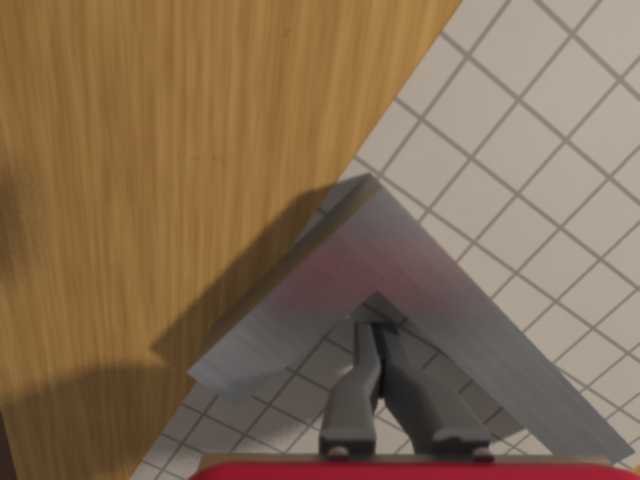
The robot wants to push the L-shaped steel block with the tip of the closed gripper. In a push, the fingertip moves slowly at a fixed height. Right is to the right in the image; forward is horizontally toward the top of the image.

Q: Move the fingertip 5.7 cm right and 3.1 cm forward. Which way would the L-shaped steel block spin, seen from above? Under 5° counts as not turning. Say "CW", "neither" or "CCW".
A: neither

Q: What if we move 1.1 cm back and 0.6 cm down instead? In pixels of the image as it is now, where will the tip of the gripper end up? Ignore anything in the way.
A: [369, 354]

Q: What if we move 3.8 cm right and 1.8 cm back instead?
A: [458, 378]

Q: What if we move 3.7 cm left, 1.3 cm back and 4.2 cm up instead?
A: [267, 464]

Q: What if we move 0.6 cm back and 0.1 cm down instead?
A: [371, 354]
